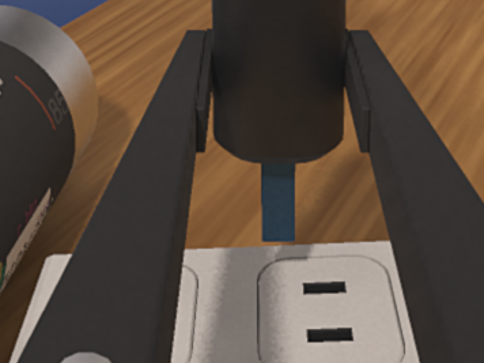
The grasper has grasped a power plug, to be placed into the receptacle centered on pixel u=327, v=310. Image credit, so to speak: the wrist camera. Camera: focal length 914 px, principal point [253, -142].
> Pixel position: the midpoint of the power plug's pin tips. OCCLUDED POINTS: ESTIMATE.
[277, 221]
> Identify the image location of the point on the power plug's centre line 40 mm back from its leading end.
[278, 28]
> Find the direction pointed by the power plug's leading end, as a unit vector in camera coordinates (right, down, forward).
[0.00, 0.99, 0.17]
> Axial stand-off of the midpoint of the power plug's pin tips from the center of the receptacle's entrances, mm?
10.2 mm
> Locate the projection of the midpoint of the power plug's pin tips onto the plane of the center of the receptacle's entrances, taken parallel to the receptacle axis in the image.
[279, 267]
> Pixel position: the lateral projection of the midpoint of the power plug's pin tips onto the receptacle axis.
[325, 261]
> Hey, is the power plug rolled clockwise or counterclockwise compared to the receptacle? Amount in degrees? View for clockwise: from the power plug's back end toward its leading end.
0 deg
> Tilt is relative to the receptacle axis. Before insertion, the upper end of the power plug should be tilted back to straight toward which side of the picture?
Left
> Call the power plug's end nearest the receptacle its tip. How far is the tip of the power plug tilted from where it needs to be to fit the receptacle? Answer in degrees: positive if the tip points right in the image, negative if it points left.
-3°
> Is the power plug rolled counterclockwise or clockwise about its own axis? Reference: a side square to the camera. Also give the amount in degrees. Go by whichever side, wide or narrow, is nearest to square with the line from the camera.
counterclockwise, 2 deg
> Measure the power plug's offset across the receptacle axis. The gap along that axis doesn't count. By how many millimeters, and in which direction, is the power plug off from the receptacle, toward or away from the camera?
12.8 mm away from the camera
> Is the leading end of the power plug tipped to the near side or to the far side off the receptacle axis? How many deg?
near side, 2 deg
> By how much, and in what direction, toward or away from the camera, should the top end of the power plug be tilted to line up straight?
2° toward the camera
